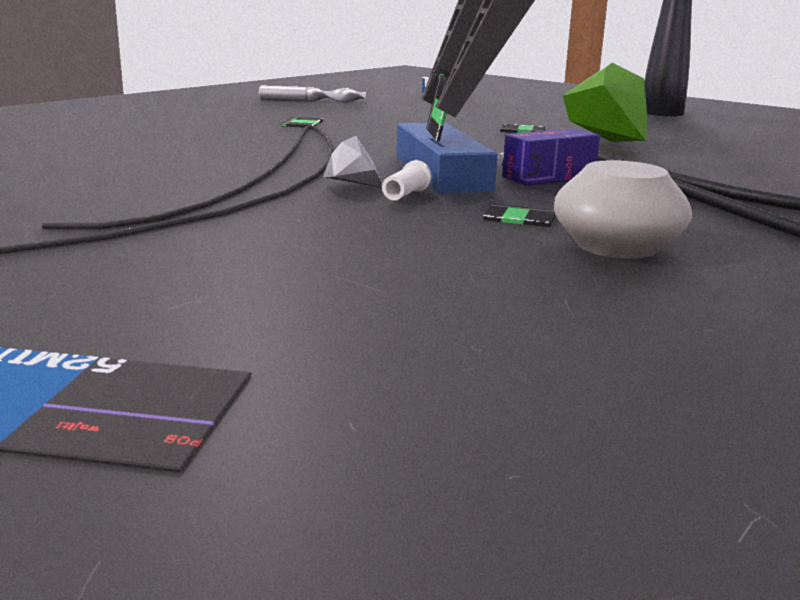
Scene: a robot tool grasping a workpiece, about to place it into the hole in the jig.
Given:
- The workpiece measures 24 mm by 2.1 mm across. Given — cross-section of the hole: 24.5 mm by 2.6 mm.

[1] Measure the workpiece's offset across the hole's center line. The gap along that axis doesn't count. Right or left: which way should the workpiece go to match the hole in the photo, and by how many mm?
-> Right, 2 mm
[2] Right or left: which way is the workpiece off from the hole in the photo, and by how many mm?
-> Left, 2 mm
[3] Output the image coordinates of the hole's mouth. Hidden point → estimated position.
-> (436, 142)
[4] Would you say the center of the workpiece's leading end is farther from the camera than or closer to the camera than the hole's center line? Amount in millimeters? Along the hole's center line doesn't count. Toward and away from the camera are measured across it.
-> Hard to tell from this view: somewhere between 2 mm farther and 15 mm farther. A closer look or another angle would help.
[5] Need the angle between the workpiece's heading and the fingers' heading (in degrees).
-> 17
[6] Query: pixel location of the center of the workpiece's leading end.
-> (432, 135)
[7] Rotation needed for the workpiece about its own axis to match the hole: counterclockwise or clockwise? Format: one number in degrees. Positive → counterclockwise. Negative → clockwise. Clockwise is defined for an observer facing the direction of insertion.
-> 1
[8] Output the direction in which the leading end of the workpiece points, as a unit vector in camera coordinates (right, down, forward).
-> [-0.22, 0.88, 0.41]
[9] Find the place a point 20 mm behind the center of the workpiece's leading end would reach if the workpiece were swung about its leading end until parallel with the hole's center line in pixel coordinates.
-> (434, 99)
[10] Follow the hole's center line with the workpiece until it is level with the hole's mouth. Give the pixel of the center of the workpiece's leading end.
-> (432, 140)
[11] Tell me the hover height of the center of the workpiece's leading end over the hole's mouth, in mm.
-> 3
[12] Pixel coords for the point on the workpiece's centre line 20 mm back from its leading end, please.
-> (441, 100)
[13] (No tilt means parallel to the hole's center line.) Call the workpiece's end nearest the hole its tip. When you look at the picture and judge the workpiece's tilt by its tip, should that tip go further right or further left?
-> The tip should go further right.
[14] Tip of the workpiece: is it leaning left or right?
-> Left.
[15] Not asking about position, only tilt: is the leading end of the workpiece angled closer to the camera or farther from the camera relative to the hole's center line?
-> Farther
